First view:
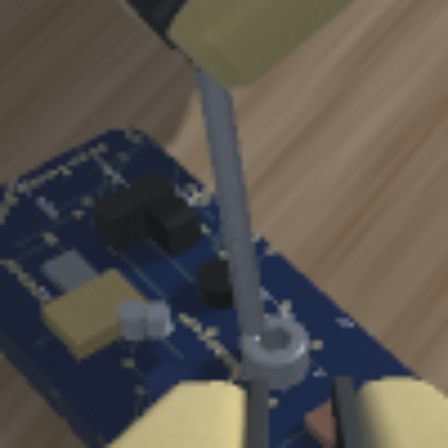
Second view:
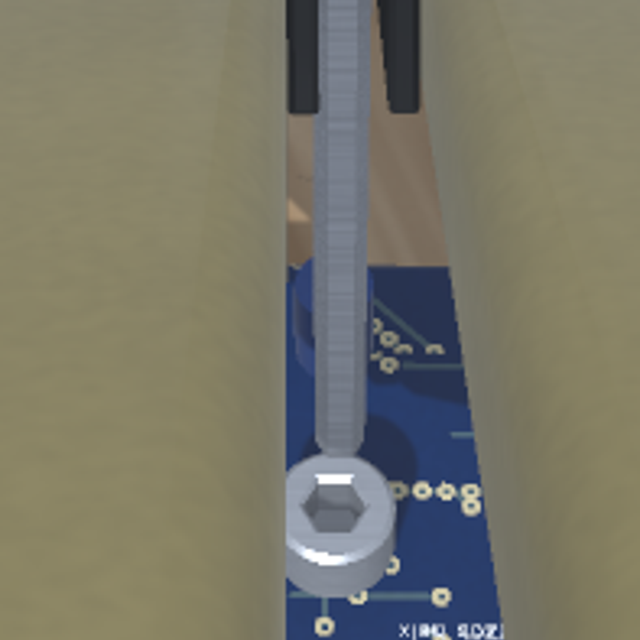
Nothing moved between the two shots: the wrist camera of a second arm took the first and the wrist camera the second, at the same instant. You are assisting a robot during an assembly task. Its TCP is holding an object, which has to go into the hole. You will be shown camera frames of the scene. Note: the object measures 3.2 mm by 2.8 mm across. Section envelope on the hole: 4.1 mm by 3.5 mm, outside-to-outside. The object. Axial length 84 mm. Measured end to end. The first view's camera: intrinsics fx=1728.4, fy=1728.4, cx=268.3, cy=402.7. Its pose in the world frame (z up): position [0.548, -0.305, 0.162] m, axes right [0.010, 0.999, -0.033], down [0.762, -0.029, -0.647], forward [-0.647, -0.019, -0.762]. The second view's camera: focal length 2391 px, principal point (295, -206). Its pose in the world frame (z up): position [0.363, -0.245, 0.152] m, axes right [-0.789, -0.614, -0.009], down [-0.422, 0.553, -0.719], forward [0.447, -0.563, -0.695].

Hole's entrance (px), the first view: (273, 337)
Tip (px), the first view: (253, 327)
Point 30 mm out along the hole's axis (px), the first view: (264, 143)
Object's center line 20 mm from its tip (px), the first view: (233, 207)
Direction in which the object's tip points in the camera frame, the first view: [0.10, 0.61, 0.79]
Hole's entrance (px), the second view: (334, 504)
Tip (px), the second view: (339, 441)
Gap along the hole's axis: 3.2 mm
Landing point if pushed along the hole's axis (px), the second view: (339, 467)
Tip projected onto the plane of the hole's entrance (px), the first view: (254, 346)
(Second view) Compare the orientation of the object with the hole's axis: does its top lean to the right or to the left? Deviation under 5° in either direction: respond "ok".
ok
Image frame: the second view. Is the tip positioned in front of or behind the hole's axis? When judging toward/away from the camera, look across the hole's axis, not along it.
Behind
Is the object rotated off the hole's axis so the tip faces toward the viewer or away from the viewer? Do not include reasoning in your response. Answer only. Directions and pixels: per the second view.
Toward
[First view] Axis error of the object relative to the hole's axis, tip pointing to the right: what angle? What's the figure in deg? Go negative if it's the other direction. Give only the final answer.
+4
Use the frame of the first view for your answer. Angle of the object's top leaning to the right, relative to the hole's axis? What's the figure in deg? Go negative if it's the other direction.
-4
